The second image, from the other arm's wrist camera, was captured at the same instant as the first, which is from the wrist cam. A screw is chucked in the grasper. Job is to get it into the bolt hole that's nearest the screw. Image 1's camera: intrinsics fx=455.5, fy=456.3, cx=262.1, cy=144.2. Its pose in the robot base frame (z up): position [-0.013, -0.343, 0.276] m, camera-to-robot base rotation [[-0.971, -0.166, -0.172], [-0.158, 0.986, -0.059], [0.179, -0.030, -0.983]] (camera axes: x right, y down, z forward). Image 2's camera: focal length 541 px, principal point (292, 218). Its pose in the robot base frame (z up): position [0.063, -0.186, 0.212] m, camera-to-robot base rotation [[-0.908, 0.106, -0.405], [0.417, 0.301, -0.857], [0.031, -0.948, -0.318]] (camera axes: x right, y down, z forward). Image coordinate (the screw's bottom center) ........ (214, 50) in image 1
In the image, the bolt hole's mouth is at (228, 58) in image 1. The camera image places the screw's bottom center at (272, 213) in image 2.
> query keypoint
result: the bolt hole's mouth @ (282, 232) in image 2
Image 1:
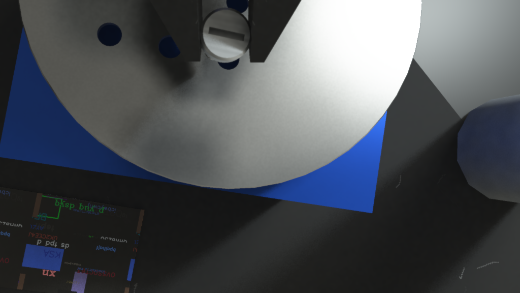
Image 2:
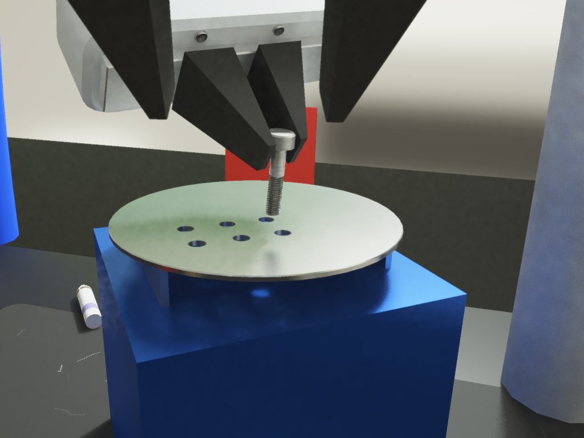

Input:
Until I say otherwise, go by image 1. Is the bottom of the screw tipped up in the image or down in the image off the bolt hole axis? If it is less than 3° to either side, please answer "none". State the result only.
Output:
Up
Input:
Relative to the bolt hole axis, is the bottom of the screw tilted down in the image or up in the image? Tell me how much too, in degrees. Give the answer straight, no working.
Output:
7° up
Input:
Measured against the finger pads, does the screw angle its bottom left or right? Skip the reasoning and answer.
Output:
Left
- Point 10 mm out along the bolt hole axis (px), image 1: (231, 50)
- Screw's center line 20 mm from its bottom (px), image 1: (220, 41)
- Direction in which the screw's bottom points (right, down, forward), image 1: [-0.18, -0.10, 0.98]
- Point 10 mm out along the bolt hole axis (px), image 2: (283, 209)
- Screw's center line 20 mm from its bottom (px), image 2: (277, 166)
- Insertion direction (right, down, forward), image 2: [-0.03, 0.95, 0.32]
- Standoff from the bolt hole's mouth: 9.0 mm
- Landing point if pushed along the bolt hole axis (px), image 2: (272, 234)
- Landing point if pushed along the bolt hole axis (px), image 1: (212, 57)
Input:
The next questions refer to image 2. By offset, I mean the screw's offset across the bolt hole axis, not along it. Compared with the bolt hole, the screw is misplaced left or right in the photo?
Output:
Left
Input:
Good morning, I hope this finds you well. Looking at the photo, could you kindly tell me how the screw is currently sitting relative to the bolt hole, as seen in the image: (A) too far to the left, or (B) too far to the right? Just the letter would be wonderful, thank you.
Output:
A
